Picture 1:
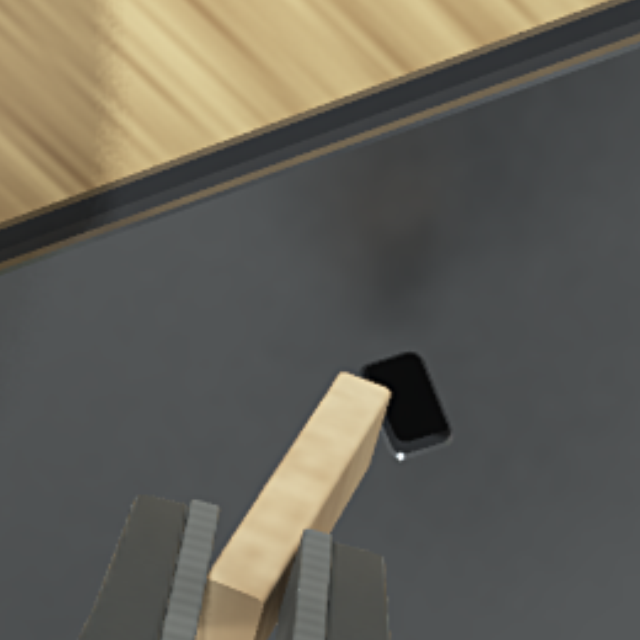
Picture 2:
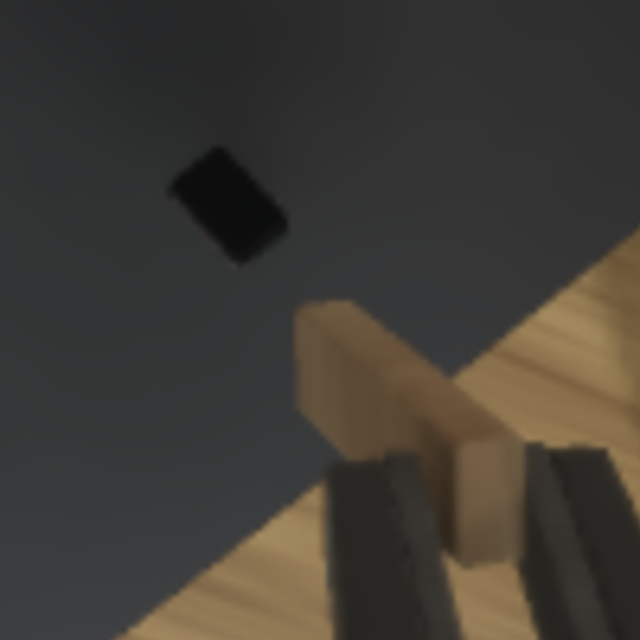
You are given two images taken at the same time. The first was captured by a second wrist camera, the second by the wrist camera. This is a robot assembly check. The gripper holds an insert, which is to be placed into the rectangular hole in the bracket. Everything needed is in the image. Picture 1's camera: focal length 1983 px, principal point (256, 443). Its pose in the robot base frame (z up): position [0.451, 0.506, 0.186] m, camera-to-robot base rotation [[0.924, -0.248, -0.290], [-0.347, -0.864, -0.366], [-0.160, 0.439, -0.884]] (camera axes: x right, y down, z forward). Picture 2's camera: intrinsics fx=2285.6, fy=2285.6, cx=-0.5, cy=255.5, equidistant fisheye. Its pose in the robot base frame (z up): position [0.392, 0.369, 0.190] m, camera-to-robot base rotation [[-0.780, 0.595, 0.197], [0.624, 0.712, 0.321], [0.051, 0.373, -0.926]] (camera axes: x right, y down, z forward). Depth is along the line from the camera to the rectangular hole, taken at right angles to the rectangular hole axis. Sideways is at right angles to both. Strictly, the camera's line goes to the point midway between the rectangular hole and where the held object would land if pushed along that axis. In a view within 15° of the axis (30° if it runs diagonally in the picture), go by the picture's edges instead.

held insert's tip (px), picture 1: (353, 421)
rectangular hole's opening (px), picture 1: (406, 405)
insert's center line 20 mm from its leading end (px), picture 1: (276, 546)
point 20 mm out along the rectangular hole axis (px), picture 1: (384, 506)
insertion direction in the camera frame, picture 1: [0.16, -0.44, 0.88]
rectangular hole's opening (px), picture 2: (230, 208)
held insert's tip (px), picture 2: (325, 356)
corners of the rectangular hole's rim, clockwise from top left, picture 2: (165, 189), (220, 143), (294, 226), (239, 271)
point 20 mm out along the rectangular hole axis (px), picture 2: (269, 305)
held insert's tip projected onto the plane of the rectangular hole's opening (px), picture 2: (286, 267)
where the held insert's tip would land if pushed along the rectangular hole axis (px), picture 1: (376, 339)
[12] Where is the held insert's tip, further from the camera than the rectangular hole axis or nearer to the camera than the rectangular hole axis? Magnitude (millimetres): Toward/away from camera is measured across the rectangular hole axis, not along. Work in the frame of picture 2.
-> 6.8 mm further
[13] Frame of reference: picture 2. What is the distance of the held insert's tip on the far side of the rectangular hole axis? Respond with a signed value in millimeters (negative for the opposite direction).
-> +6.8
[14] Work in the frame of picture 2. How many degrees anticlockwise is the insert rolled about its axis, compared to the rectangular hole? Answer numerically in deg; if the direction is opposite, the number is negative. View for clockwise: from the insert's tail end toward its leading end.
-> -36.8
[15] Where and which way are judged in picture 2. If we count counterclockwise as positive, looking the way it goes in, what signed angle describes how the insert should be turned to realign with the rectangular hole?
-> 36.8°
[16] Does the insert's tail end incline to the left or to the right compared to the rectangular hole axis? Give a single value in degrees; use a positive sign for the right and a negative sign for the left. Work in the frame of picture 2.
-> +10.7
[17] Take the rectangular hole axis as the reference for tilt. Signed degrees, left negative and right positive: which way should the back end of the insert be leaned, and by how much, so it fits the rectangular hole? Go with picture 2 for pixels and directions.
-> -10.7°
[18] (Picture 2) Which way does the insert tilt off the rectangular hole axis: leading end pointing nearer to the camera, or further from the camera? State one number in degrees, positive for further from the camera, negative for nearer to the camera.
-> +3.3
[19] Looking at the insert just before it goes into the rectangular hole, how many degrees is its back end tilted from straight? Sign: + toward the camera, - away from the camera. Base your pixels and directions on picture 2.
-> +3.3°
